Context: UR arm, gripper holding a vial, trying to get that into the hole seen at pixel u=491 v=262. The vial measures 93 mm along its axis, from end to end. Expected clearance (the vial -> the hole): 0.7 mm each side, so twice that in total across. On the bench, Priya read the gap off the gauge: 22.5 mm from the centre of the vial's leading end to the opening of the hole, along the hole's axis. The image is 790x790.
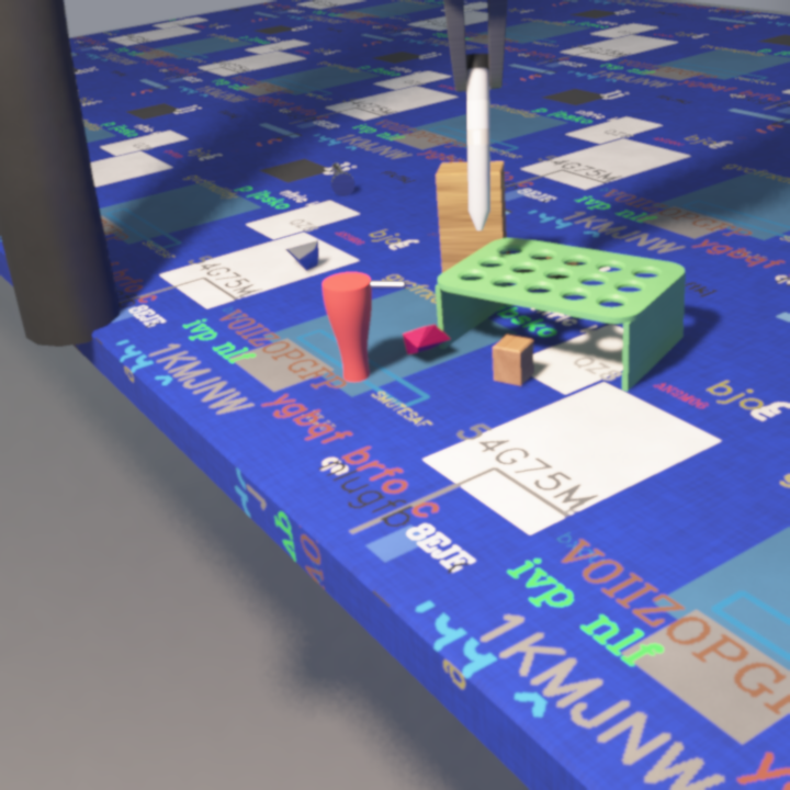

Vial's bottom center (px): (479, 230)
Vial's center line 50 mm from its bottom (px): (478, 137)
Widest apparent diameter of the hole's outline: 24 px
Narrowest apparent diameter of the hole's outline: 9 px
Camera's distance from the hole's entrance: 63.1 cm
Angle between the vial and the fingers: 34°
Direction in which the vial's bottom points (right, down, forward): [0.02, 0.98, 0.17]
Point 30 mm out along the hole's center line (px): (489, 211)
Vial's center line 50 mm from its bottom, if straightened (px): (475, 140)
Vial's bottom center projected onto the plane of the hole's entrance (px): (481, 268)
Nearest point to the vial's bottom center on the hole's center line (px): (490, 224)

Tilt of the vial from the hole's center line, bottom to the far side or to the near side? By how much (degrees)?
Near side, 19°

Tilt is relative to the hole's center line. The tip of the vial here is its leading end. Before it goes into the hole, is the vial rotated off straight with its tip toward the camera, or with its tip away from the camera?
It's rotated with its tip toward the camera.

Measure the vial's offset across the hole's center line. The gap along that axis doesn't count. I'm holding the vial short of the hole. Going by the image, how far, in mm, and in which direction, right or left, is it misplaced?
5.8 mm, left

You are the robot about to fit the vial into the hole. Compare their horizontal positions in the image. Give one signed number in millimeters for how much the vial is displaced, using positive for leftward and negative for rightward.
+5.8 mm

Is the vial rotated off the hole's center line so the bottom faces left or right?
Left

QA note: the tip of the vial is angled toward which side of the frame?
Left

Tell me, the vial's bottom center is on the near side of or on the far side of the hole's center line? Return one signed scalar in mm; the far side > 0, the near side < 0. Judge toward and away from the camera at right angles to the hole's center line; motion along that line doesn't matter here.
-8.9

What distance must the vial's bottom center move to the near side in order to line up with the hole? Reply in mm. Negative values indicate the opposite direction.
-8.9
